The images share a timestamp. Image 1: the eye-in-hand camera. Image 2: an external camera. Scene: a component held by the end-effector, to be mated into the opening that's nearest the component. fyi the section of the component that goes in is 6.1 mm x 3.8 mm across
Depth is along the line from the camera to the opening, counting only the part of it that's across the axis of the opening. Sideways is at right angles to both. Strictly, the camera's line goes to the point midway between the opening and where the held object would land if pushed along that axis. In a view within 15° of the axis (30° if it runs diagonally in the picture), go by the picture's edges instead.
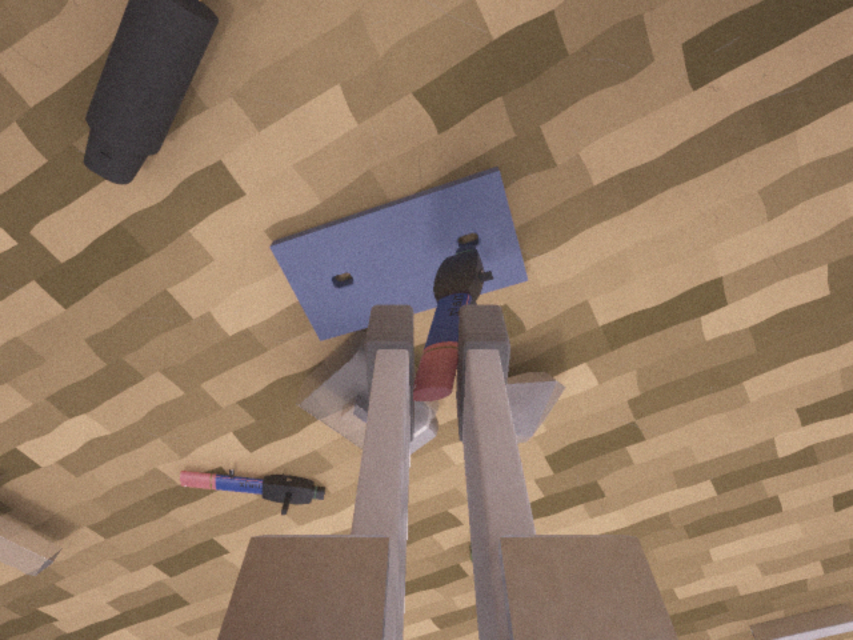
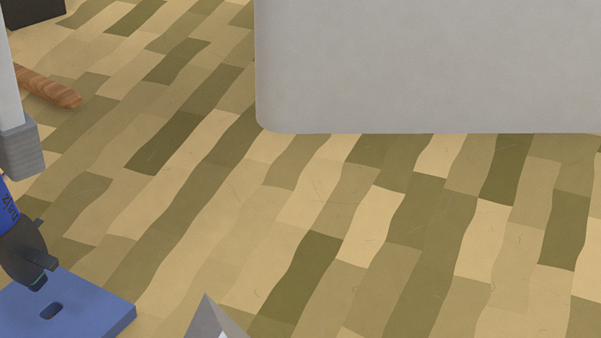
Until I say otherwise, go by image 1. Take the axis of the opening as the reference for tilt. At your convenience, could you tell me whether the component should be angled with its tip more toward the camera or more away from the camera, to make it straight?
Away
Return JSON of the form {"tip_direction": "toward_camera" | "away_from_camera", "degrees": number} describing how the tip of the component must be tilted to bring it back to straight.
{"tip_direction": "away_from_camera", "degrees": 2}
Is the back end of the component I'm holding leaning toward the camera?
No.
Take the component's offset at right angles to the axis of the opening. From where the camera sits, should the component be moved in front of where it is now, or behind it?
behind
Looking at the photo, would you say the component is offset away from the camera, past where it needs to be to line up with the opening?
No
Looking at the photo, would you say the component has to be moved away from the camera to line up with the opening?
Yes
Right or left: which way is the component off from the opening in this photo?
It's off to the left.
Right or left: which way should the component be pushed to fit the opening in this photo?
It should be pushed to the right.
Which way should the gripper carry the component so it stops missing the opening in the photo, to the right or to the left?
It should carry it to the right.
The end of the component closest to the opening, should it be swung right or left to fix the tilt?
It should be swung left.
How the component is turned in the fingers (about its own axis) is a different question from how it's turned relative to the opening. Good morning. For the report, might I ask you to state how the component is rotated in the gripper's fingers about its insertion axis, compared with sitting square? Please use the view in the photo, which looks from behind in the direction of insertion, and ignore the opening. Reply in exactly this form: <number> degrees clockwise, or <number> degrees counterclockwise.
22 degrees counterclockwise
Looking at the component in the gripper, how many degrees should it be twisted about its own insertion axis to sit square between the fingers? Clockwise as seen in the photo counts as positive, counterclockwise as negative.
22°
